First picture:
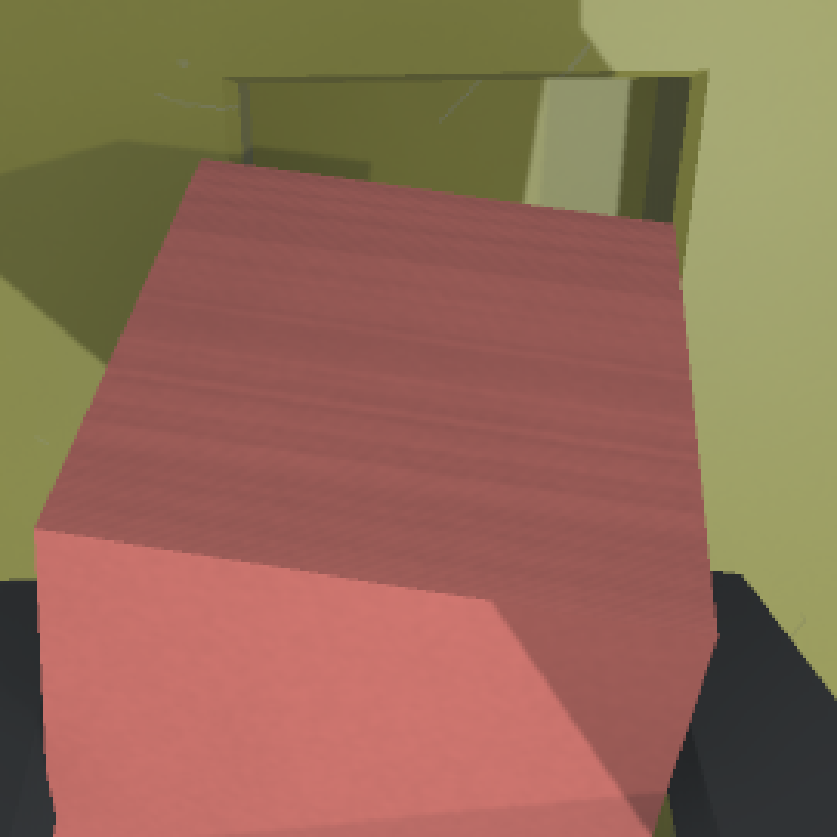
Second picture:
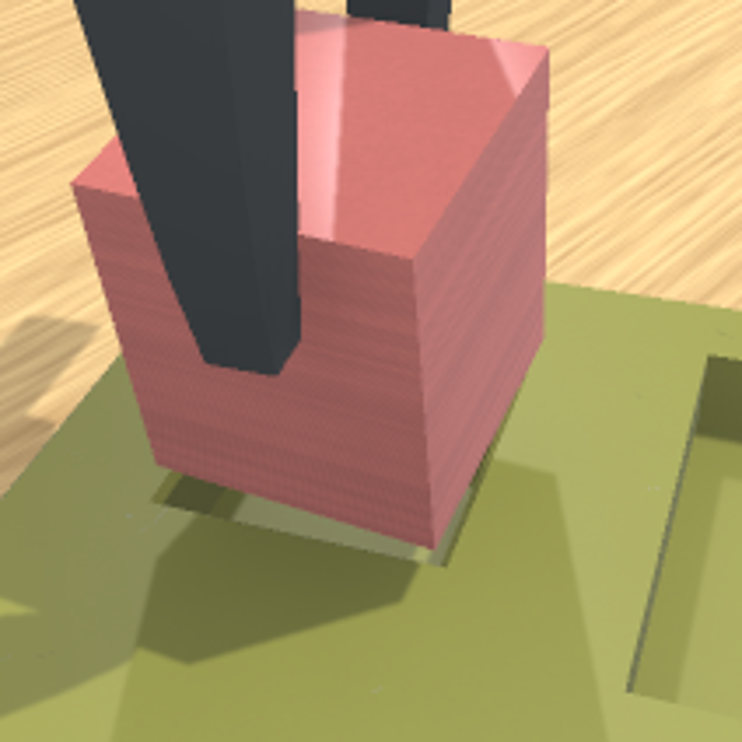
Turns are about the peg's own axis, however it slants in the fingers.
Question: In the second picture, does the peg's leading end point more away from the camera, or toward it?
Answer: Away
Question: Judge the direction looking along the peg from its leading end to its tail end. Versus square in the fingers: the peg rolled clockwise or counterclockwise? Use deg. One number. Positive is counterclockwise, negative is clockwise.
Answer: 6
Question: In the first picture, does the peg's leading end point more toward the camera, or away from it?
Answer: Away
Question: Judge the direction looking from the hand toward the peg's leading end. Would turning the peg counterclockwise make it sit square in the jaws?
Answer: Yes
